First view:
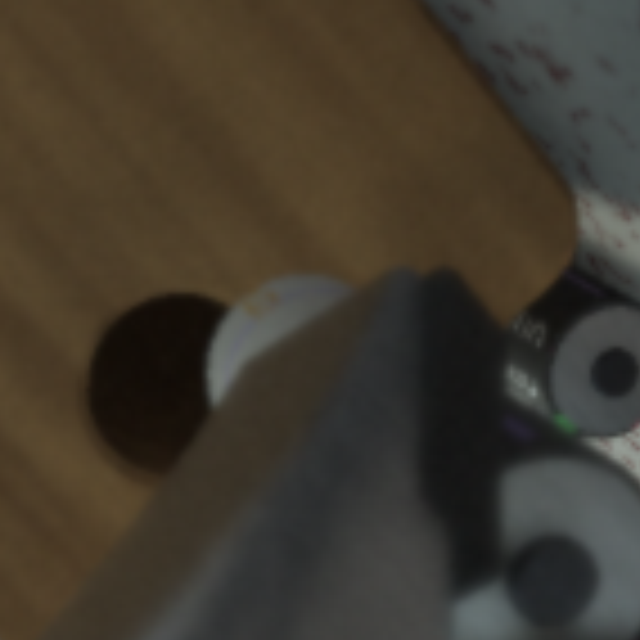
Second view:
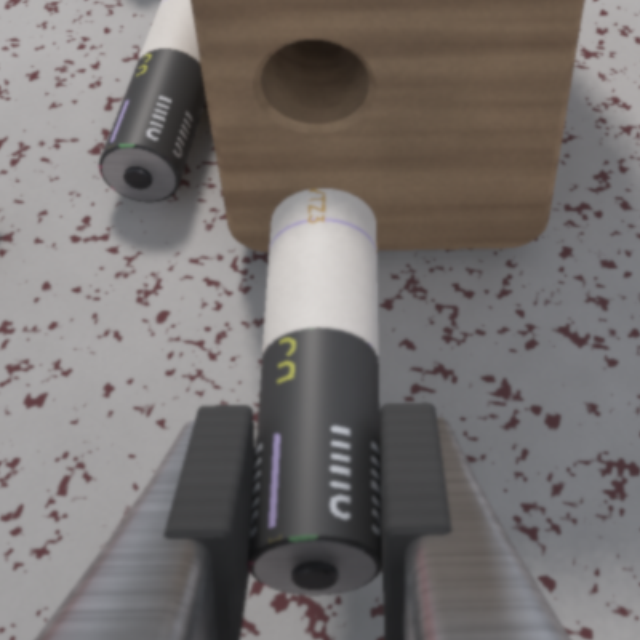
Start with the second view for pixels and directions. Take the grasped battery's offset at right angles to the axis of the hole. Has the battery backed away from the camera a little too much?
Yes
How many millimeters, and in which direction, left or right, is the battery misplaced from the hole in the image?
2 mm, right
